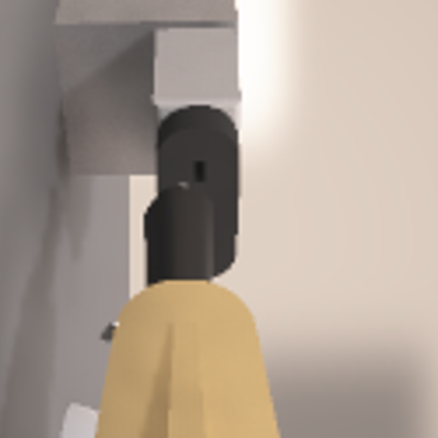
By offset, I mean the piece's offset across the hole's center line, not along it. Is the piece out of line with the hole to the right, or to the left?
left
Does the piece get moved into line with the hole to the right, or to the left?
right
